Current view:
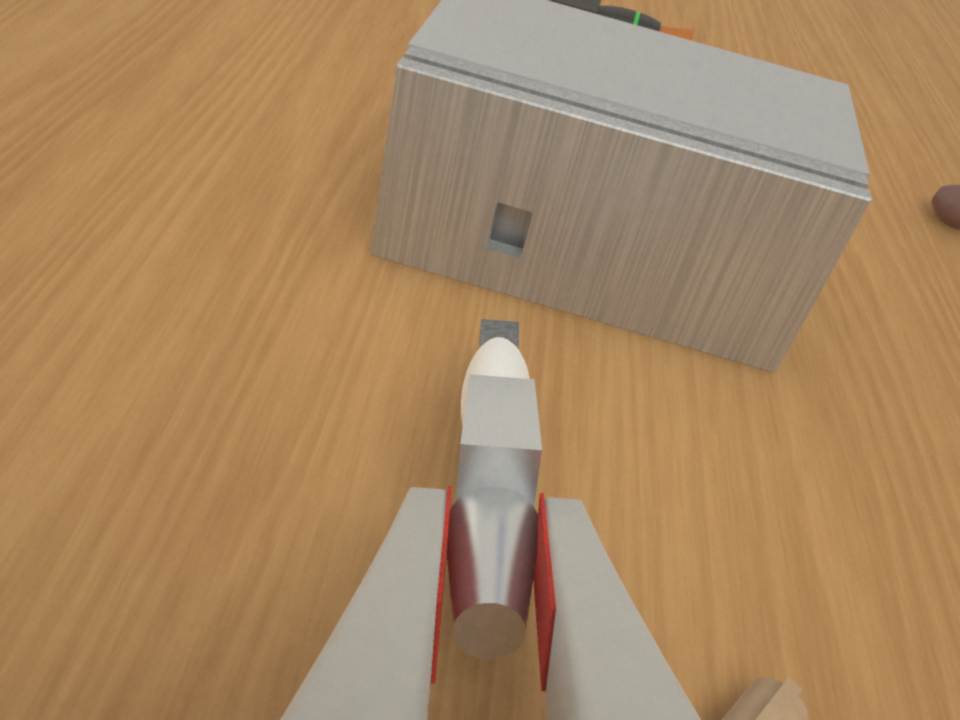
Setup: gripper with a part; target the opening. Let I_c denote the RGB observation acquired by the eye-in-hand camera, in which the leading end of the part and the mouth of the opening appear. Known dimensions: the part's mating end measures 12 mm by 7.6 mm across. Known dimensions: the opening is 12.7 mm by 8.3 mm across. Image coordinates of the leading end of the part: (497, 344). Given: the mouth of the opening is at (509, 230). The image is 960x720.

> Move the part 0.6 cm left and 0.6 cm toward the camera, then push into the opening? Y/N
No. Tilt the part's tail end 9° left and 8° away from the camera, pivoting on its tip. Twist it 8° clockwise, as seen from its tail end. Then make that move, and guide it straight in.
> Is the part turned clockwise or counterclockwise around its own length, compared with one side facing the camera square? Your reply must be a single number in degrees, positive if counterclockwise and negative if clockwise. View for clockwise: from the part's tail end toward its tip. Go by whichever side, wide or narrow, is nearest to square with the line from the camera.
-3
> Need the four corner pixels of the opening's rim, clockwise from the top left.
(497, 201), (533, 212), (520, 258), (485, 248)
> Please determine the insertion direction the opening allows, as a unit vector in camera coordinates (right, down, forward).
[0.21, -0.62, 0.76]
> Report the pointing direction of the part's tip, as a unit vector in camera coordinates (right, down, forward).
[0.03, -0.55, 0.83]
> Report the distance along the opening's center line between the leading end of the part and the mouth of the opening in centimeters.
3.3 cm
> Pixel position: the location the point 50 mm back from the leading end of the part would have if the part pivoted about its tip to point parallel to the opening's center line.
(437, 529)
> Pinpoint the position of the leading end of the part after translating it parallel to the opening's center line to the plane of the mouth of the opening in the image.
(525, 258)
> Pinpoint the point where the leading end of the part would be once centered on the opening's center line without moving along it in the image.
(478, 314)
